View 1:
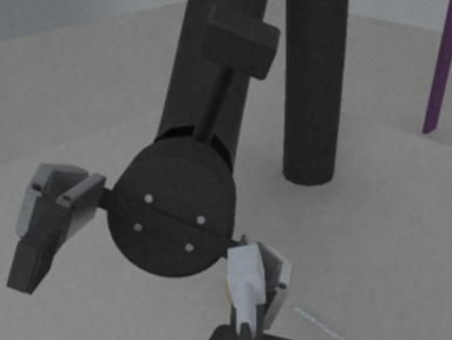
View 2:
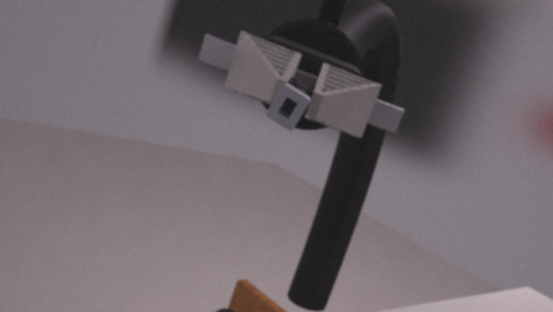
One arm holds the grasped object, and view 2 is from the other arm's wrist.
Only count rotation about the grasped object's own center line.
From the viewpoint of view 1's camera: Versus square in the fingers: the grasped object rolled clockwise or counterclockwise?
counterclockwise
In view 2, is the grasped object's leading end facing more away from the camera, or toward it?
toward
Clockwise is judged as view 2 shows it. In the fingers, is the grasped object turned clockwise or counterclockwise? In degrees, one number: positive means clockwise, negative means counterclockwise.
12
